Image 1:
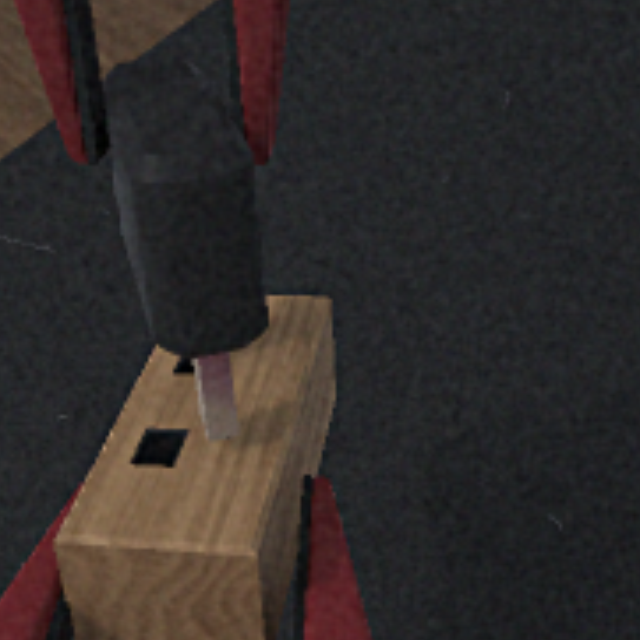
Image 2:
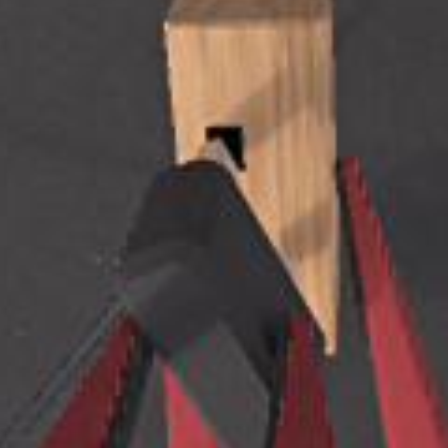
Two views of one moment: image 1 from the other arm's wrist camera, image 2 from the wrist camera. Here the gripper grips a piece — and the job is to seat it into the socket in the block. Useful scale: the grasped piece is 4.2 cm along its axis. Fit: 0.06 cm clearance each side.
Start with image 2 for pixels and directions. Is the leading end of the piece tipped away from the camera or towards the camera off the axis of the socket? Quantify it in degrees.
Towards, 1°

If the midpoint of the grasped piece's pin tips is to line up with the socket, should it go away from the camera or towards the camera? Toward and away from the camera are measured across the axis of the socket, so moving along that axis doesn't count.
Away

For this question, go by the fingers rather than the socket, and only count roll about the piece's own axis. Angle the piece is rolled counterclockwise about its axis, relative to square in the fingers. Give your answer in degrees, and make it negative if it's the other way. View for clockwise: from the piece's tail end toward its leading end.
24

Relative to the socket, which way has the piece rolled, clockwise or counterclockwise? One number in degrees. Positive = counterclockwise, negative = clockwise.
24
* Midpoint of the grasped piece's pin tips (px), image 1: (205, 384)
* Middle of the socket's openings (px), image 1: (180, 400)
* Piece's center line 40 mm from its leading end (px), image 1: (168, 114)
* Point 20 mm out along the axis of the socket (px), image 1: (164, 276)
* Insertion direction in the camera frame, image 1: [0.04, 0.86, 0.51]
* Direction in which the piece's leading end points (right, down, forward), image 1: [0.06, 0.85, 0.52]
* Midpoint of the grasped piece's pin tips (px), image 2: (250, 211)
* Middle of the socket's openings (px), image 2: (230, 208)
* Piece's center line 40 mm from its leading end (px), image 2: (218, 363)
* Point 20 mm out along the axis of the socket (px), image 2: (216, 274)
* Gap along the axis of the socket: 2.4 mm
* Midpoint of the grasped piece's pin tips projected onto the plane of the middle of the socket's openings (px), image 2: (251, 204)
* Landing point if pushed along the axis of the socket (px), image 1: (206, 399)
